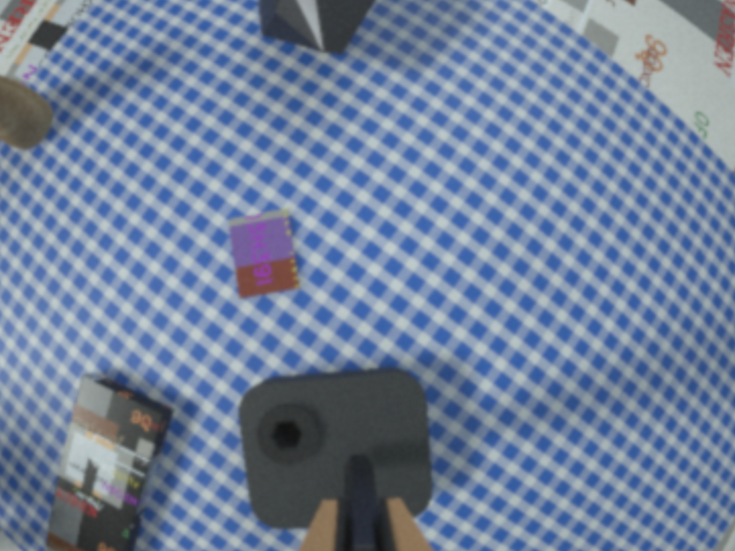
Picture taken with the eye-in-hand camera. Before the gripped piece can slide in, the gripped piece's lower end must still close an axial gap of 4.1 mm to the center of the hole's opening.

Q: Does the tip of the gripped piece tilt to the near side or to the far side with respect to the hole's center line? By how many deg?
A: Near side, 7°
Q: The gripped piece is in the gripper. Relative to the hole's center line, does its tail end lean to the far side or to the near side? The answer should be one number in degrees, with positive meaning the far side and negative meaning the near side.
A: 7
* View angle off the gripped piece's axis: 24°
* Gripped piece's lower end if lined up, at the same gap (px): (285, 438)
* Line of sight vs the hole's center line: 15°
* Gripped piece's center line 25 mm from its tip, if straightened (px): (359, 490)
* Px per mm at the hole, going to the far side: 2.8
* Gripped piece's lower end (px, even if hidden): (358, 465)
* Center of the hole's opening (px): (287, 435)
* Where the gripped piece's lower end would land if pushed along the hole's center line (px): (358, 461)
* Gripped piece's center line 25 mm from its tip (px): (360, 500)
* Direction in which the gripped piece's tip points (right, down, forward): [-0.01, -0.08, 1.00]
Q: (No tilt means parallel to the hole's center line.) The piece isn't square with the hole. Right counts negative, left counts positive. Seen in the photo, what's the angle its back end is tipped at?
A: -2°
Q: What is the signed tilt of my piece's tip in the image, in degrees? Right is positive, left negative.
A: -2°
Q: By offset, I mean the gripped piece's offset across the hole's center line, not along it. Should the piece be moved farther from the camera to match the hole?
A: No
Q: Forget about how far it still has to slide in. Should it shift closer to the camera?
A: Yes
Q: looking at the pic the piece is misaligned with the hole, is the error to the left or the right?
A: to the right
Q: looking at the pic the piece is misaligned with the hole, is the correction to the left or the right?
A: to the left
